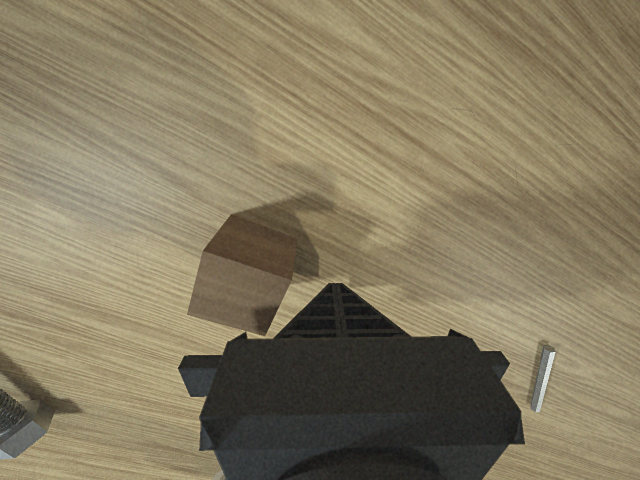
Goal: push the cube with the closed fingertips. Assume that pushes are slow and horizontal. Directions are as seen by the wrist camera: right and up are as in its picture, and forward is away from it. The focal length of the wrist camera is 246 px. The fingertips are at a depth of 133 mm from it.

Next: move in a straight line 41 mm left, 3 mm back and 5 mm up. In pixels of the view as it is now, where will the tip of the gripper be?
[258, 285]

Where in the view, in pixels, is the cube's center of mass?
[247, 272]

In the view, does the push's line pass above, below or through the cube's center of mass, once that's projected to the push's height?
Below it

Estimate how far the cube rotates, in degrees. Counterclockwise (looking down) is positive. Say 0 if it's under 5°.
-48

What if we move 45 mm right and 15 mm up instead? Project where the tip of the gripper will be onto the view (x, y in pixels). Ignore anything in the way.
[417, 265]
